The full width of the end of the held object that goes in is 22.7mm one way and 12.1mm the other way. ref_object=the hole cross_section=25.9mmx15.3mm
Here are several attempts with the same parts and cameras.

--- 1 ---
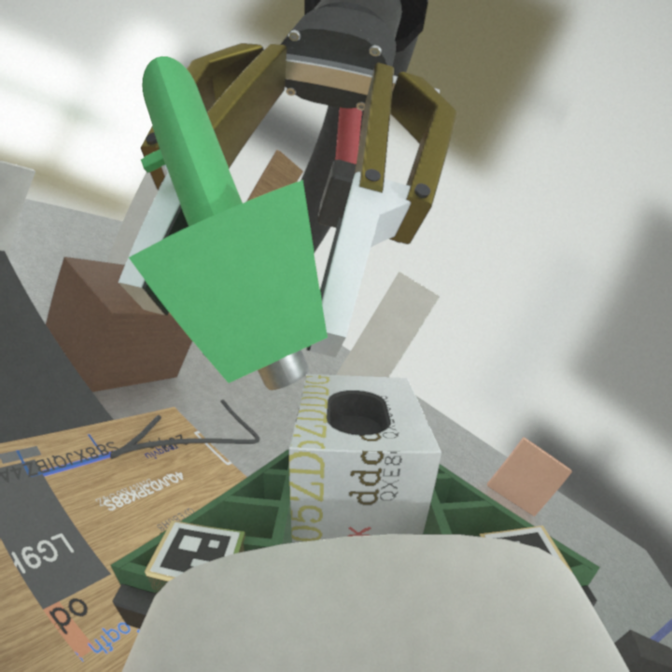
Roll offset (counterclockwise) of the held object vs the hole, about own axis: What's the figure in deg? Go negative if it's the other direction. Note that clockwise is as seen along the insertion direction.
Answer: 15
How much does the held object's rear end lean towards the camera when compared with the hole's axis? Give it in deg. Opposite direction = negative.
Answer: -2
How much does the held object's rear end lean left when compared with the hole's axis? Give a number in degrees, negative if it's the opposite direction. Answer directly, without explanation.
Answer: 25
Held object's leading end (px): (286, 374)
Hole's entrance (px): (357, 410)
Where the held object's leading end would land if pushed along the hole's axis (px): (286, 407)
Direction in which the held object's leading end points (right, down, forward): [0.38, 0.90, 0.23]

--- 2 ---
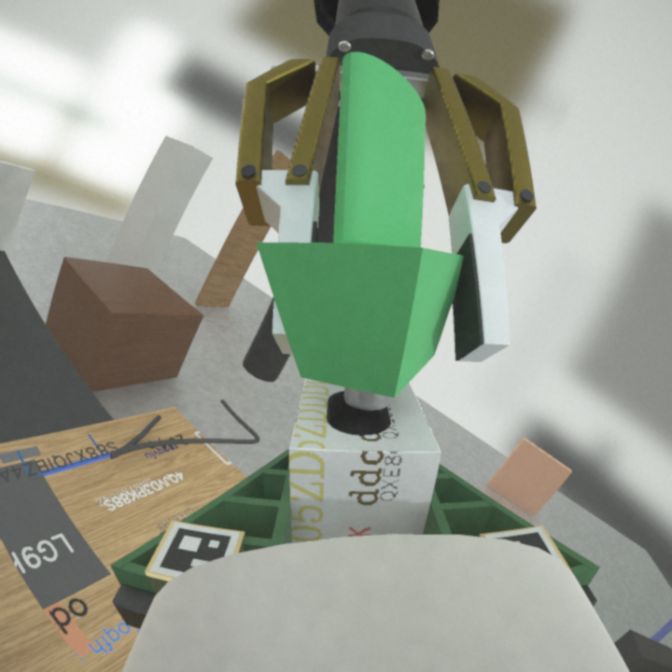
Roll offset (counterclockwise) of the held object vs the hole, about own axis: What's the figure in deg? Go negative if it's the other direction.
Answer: -27
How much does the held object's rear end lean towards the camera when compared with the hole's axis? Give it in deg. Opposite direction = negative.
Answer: -2
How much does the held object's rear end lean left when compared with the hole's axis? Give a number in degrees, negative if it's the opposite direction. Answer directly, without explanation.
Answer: 0
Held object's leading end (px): (374, 394)
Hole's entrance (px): (357, 410)
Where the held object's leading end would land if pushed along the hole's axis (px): (373, 409)
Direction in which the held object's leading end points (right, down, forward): [-0.04, 0.97, 0.23]

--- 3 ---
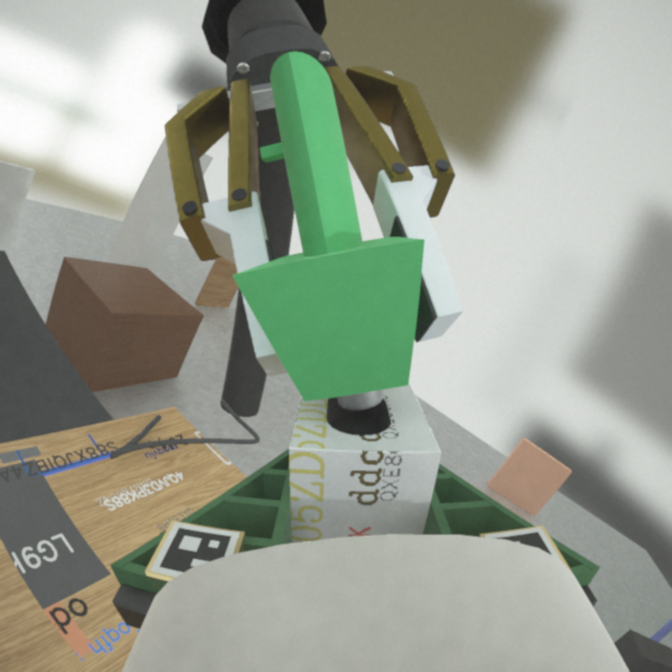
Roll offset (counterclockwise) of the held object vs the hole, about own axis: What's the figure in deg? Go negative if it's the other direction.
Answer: -2
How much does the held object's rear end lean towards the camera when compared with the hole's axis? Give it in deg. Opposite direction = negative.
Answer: 2
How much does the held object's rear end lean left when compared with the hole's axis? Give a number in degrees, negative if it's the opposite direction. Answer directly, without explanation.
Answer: 13
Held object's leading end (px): (360, 391)
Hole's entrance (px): (357, 410)
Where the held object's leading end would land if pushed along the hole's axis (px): (359, 407)
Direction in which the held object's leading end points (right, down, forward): [0.18, 0.94, 0.27]

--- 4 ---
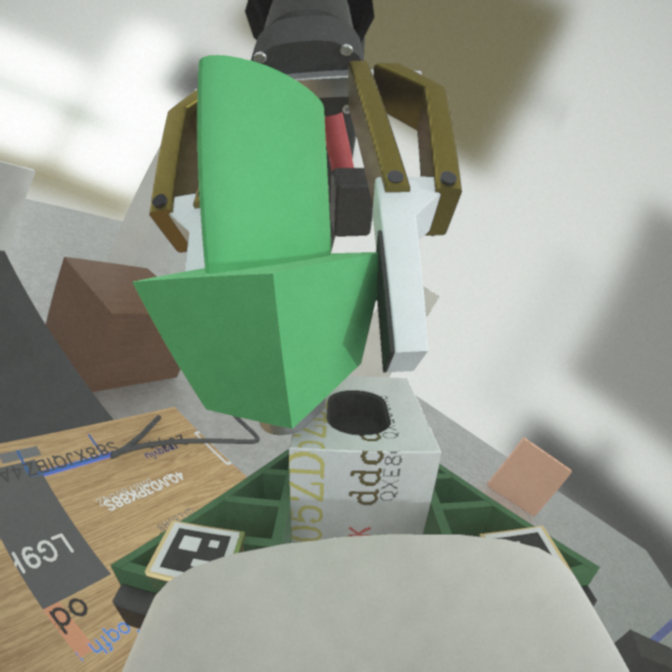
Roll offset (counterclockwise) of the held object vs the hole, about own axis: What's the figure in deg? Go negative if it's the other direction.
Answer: -23
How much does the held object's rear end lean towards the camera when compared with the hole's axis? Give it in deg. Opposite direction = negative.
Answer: 0
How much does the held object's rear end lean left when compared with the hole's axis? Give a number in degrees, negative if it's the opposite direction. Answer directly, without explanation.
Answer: 6
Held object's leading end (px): (294, 414)
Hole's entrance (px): (357, 410)
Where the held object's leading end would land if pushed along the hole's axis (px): (294, 417)
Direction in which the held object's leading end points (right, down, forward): [0.05, 0.96, 0.27]
